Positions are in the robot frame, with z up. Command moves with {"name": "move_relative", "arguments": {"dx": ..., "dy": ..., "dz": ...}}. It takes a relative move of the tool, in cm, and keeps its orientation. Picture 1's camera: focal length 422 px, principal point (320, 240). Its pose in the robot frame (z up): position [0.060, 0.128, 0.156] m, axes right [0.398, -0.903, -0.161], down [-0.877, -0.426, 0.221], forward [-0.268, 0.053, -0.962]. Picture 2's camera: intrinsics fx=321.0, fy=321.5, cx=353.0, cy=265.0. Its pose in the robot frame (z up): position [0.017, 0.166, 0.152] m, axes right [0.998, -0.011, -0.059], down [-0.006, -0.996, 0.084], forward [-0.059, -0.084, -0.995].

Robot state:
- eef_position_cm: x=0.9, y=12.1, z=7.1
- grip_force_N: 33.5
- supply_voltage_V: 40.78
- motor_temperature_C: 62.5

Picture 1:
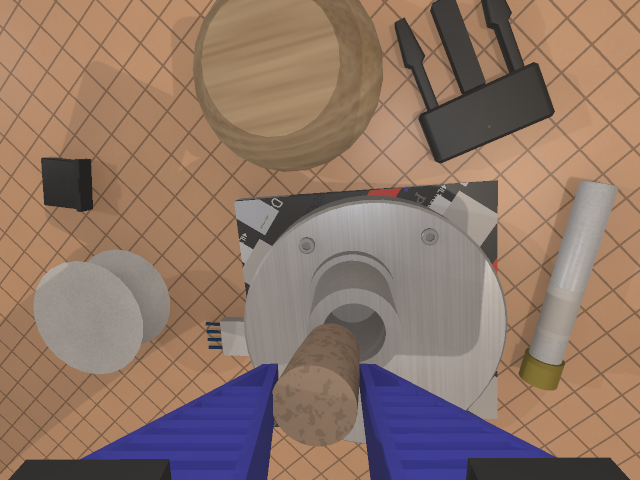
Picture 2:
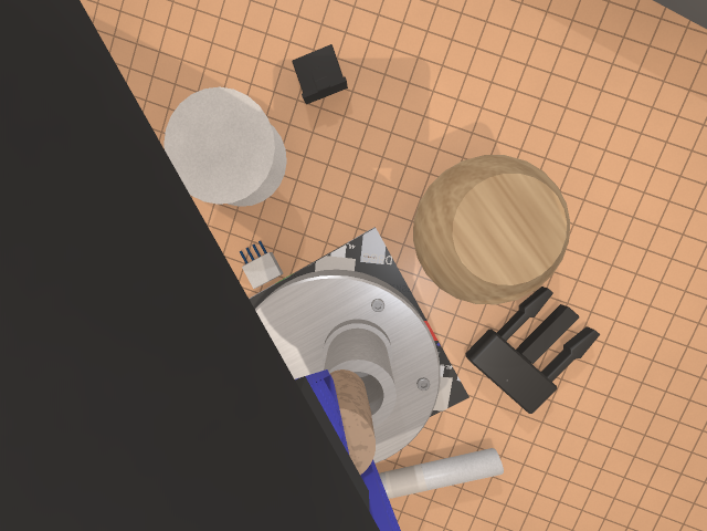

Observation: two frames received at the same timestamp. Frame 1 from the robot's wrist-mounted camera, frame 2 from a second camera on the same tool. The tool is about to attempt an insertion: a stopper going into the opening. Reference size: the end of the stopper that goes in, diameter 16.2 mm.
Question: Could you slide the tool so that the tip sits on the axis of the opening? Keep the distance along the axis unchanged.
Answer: {"name": "move_relative", "arguments": {"dx": 0.5, "dy": -0.4, "dz": -0.1}}
